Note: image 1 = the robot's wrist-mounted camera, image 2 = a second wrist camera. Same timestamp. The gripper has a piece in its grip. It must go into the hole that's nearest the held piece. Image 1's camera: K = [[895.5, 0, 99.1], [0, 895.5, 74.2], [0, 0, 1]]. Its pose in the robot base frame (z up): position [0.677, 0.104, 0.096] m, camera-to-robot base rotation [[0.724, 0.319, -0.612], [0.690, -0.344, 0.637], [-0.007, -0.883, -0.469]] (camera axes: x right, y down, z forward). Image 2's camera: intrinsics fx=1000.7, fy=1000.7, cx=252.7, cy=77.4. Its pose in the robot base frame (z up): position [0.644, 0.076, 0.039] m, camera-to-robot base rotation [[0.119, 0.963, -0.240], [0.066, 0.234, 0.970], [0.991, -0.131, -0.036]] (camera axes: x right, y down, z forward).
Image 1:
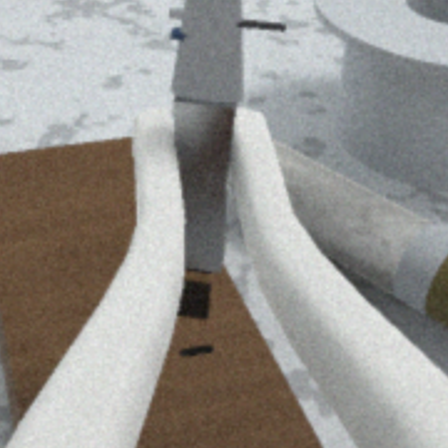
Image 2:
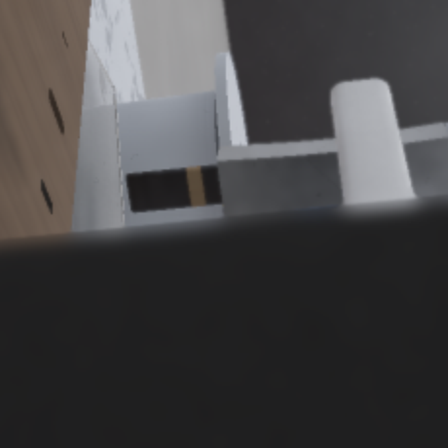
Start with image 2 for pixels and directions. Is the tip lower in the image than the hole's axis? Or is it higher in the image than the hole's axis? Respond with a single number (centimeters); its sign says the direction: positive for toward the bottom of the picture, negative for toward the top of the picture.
+0.07

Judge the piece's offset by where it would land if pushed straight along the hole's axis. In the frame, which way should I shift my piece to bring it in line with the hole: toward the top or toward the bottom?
top

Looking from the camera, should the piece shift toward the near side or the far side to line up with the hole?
Far side

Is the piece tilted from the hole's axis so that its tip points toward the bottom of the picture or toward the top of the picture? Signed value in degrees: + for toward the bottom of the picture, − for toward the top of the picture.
-1

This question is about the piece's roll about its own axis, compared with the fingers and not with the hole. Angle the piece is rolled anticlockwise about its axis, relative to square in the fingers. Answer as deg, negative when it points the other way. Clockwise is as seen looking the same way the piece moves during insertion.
-14

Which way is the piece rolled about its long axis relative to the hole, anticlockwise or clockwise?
Clockwise

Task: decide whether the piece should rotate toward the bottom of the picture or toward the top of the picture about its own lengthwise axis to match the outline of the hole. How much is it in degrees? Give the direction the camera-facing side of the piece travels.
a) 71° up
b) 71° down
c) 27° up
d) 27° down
d
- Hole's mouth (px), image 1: (196, 350)
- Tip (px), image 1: (191, 315)
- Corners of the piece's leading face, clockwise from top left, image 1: (175, 309), (208, 315), (207, 321), (174, 315)
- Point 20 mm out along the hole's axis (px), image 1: (204, 219)
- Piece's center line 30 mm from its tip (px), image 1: (207, 92)
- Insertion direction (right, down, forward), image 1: [0.01, 0.88, 0.47]
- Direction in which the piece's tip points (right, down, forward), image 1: [0.00, 0.87, 0.50]
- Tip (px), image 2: (129, 193)
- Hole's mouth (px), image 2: (46, 196)
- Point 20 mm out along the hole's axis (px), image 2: (251, 170)
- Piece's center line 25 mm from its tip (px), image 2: (397, 166)
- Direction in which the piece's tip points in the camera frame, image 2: [-0.99, 0.11, 0.06]
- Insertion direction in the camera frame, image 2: [-0.99, 0.13, 0.04]
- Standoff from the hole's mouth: 0.85 cm
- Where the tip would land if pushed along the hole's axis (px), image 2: (39, 205)
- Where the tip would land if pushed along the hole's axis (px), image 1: (188, 369)
